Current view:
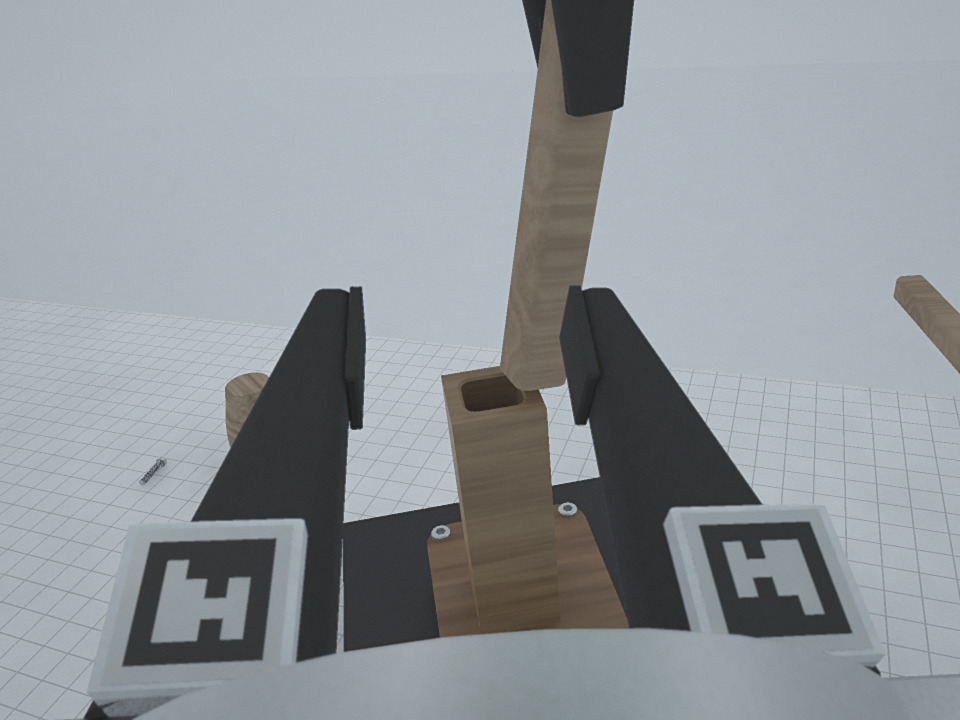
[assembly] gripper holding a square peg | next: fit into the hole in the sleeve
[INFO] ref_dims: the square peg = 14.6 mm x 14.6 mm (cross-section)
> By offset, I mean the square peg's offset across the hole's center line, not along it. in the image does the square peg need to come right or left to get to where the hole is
left
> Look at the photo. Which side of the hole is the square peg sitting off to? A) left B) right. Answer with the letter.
B
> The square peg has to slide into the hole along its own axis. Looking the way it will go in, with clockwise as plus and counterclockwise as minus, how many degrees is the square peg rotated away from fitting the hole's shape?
-15°
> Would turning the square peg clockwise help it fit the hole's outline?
Yes.
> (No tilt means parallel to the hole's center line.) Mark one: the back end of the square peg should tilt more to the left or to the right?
left
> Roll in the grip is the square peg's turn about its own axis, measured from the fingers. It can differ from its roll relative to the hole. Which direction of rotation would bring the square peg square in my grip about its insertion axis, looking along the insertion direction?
Clockwise
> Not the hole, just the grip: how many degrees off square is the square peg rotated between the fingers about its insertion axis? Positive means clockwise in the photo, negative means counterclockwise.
-15°
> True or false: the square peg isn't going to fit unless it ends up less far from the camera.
True
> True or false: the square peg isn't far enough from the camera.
False
